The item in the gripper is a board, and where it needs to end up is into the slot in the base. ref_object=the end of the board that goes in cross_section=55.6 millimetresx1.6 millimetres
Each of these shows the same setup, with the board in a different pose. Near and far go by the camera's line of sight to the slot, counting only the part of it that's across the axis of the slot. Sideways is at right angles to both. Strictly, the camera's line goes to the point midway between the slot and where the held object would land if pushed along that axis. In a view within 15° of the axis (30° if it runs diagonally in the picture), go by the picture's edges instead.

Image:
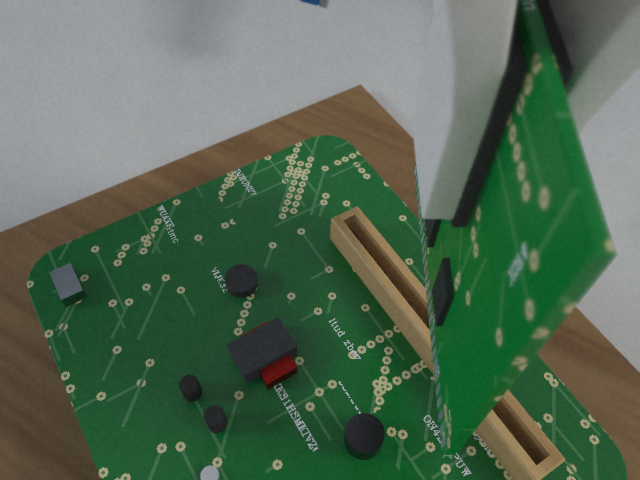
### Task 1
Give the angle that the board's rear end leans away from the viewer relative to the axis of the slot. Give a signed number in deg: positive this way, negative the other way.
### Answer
-2

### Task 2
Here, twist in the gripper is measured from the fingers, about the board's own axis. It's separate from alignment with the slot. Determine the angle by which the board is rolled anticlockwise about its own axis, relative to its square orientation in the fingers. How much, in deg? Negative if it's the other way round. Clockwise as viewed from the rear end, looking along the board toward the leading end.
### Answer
0

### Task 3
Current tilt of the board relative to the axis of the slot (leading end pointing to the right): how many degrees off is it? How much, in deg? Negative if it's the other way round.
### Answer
+1
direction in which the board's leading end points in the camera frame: [0.00, 0.55, 0.83]

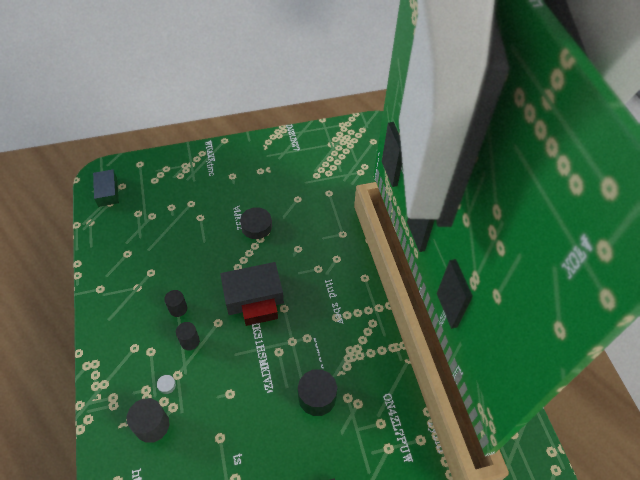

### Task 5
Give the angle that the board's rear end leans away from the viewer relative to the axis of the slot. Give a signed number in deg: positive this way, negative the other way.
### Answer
0

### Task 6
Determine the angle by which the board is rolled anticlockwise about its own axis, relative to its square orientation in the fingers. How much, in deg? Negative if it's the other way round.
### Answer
+15

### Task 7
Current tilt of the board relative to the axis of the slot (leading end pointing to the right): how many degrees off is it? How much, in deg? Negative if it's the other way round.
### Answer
-1
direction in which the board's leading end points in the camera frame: [-0.02, 0.57, 0.82]

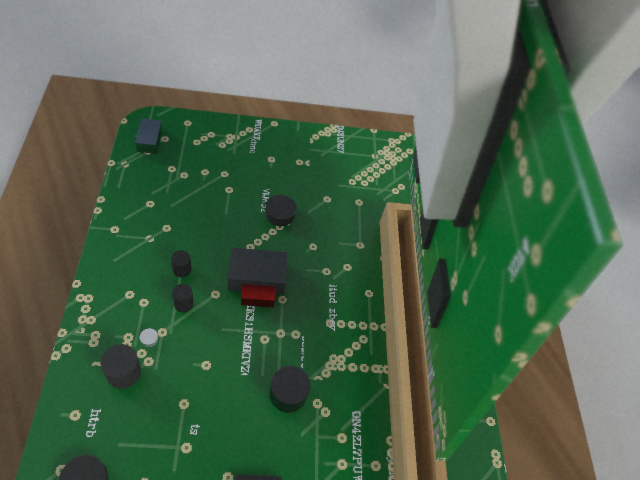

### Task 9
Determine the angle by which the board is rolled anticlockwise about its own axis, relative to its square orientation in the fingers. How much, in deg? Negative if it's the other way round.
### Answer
0

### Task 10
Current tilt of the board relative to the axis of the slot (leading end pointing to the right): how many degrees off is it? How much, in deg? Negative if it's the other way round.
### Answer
+6
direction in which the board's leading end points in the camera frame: [-0.02, 0.57, 0.82]

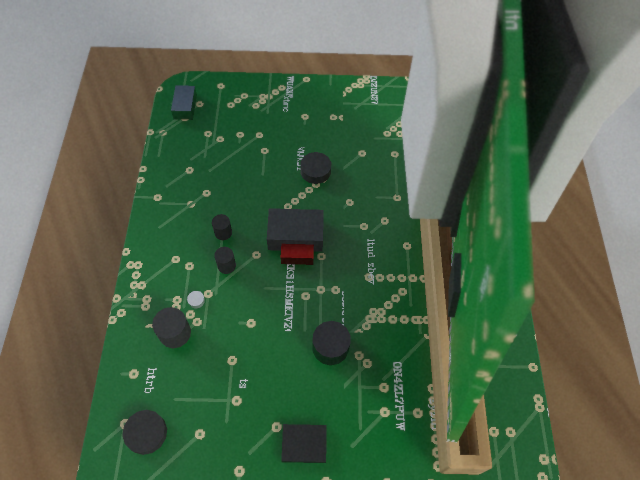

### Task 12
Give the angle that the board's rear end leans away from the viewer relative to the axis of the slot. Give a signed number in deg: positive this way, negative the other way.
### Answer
-4

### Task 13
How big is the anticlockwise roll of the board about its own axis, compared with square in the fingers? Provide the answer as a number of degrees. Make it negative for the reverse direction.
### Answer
-7

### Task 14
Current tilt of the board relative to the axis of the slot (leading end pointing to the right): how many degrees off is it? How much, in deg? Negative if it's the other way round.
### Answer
+7
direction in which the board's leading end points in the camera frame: [0.11, 0.48, 0.87]

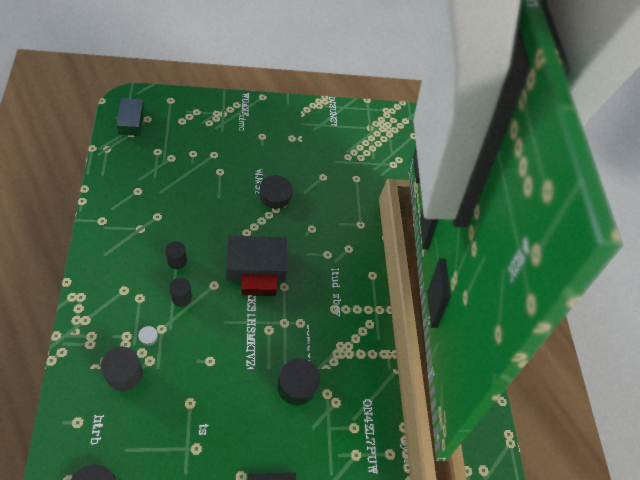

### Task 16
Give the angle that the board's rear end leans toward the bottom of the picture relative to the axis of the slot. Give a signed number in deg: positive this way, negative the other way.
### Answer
-4

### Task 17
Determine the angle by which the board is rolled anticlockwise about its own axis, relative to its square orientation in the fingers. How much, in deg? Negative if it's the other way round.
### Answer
0

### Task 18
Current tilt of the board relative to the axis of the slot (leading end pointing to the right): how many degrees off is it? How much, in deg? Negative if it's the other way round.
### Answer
+7
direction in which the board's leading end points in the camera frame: [-0.02, 0.57, 0.82]

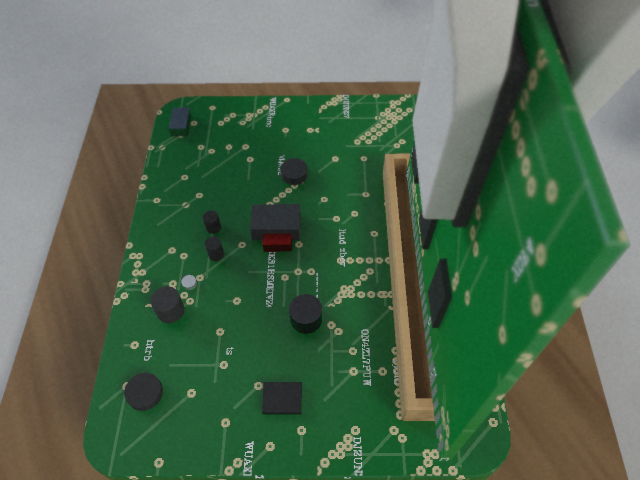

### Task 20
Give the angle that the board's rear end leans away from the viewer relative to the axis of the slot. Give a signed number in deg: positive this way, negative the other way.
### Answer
+1

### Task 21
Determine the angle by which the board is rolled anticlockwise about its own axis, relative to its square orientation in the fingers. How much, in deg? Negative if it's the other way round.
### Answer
+1

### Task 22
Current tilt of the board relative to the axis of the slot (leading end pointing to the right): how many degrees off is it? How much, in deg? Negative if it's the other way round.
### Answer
-2
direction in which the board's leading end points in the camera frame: [-0.02, 0.57, 0.82]
